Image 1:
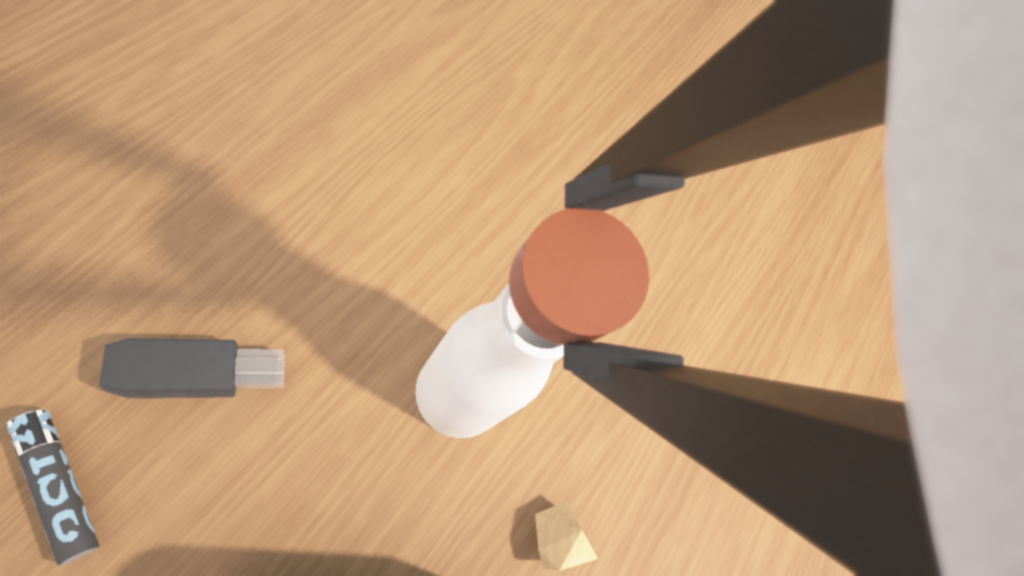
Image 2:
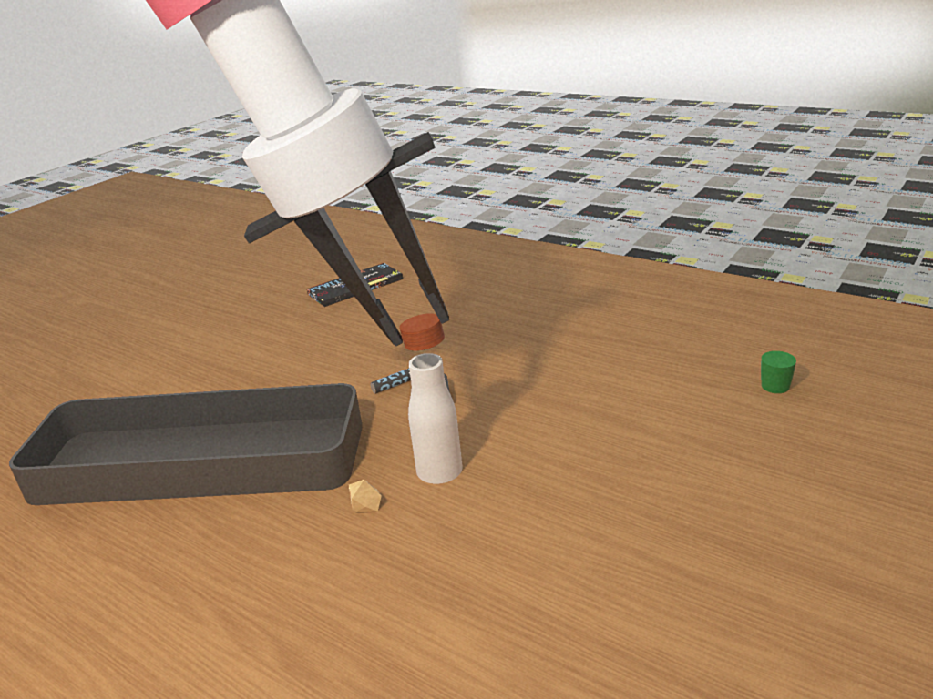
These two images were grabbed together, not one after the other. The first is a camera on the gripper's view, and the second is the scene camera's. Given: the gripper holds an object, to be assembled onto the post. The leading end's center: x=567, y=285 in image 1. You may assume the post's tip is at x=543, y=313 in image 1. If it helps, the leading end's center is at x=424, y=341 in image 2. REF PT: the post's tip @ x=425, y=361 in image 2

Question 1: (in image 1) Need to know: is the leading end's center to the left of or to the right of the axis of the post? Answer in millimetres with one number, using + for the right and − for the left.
0
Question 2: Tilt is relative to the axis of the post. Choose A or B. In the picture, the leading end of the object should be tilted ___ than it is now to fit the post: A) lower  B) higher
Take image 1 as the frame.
A
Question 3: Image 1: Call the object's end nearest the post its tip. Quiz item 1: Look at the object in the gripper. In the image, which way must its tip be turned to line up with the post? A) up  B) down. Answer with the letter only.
B
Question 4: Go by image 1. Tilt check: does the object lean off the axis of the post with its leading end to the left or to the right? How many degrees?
4 degrees right
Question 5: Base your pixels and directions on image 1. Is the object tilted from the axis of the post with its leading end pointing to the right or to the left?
Right
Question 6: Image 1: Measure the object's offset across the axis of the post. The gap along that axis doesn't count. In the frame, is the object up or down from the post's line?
It's up from the line in the frame.
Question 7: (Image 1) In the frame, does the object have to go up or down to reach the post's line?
It has to go down in the frame.
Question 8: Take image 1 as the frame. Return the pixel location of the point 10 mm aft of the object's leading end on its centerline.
x=581, y=274
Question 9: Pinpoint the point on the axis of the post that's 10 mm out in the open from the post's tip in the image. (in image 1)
x=557, y=299
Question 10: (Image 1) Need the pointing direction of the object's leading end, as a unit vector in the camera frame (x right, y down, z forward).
[-0.22, 0.24, 0.95]
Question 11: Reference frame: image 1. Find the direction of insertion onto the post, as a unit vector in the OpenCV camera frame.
[-0.30, 0.36, 0.89]
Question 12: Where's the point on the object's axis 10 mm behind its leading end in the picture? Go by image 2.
x=421, y=327
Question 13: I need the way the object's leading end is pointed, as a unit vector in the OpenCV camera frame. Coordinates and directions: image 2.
[0.22, 0.88, 0.42]
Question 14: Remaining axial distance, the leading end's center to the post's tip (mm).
15 mm
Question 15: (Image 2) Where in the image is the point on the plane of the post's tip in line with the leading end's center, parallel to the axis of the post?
x=427, y=361
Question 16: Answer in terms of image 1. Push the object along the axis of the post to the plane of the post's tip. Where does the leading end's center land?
x=544, y=308
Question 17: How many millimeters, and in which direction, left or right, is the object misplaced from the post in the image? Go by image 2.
1 mm, right
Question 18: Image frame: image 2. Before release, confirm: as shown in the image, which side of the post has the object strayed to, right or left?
Right
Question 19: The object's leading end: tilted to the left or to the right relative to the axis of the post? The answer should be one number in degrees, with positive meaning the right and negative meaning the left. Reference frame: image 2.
7
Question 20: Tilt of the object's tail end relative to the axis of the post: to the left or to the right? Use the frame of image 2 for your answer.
Left
